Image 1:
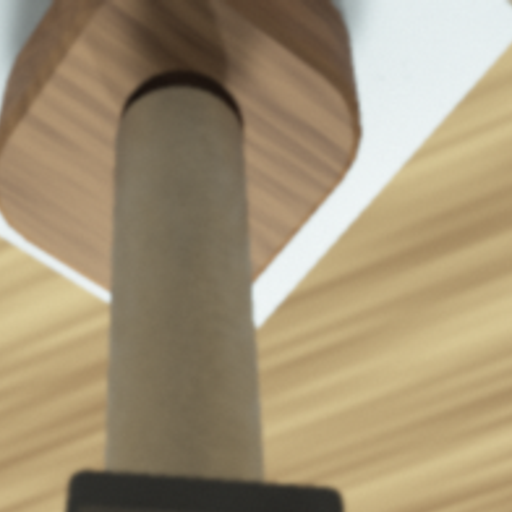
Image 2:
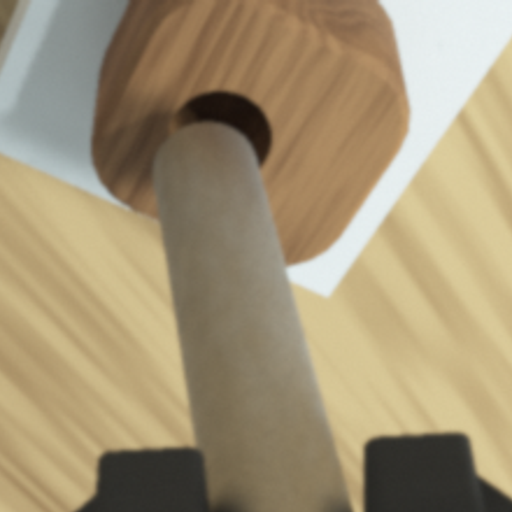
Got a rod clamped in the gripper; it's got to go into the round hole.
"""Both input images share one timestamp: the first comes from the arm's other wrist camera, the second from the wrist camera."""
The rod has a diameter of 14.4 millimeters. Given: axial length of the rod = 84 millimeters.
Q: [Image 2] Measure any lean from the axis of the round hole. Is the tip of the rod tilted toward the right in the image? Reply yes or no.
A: no
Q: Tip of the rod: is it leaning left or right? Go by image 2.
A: Left.
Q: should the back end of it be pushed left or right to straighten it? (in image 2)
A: left
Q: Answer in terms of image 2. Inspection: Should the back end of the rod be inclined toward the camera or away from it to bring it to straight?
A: The back end should be inclined 3° away from the camera.
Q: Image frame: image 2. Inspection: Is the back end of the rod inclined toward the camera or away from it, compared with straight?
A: The back end is inclined 3° toward the camera.
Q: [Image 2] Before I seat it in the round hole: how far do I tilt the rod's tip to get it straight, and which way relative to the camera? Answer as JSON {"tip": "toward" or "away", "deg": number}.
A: {"tip": "toward", "deg": 3}
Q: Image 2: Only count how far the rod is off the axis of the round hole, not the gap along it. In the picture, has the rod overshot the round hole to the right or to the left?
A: It has overshot to the left.
